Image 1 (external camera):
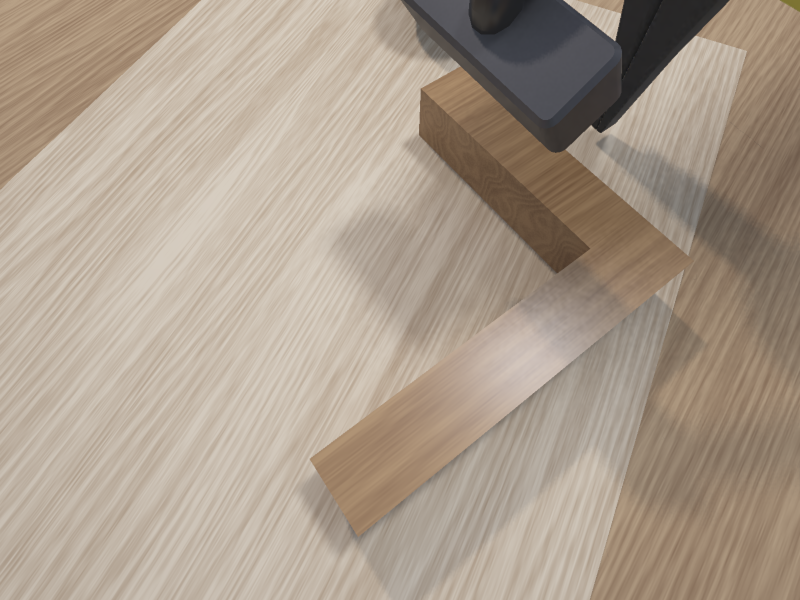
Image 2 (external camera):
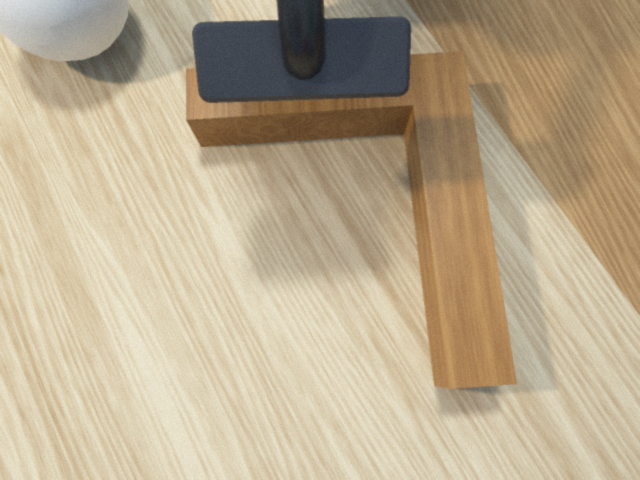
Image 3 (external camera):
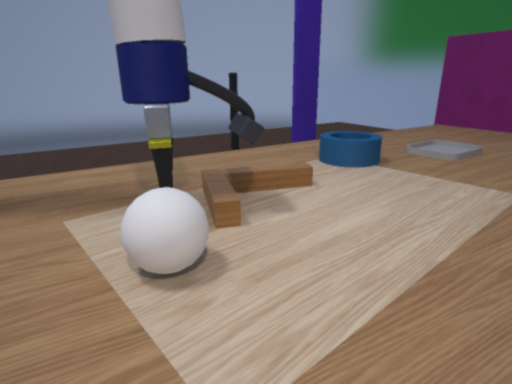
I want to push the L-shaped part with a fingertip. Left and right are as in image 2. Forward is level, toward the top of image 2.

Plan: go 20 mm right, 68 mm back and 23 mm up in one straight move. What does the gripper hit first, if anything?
The L-shaped part
